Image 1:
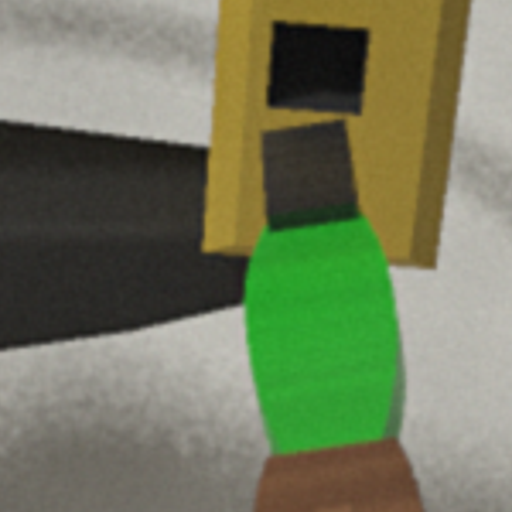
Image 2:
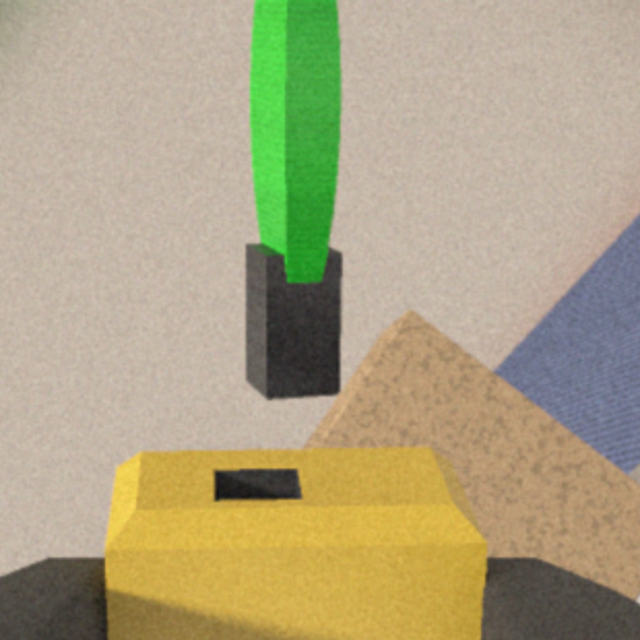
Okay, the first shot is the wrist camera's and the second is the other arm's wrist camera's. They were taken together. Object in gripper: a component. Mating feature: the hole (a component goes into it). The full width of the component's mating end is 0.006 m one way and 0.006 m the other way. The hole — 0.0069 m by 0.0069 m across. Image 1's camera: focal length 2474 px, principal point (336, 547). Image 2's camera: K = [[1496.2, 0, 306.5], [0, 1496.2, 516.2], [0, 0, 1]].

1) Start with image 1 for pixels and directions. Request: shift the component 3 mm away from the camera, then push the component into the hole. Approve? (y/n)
No. That move goes the wrong way. Swing the component's back end 4° left, pivoting on its tip. Roll it 13° clockwise, as seen from its back end. Move the component 3 mm towards the camera. Then slide it straight in.
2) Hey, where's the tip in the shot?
(309, 160)
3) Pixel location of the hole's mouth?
(317, 68)
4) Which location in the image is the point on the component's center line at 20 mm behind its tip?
(323, 320)
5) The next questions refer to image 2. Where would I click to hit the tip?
(292, 389)
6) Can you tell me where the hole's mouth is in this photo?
(256, 484)
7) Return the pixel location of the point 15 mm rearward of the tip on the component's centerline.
(293, 198)
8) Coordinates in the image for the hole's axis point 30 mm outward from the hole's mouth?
(254, 108)
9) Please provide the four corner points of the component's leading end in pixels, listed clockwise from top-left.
(245, 382), (316, 378), (340, 395), (266, 400)
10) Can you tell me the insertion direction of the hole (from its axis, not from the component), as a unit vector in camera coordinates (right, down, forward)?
[-0.01, 0.92, 0.38]
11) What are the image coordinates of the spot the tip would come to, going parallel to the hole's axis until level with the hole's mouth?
(291, 484)
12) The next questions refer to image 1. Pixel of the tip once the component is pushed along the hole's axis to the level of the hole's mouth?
(311, 103)
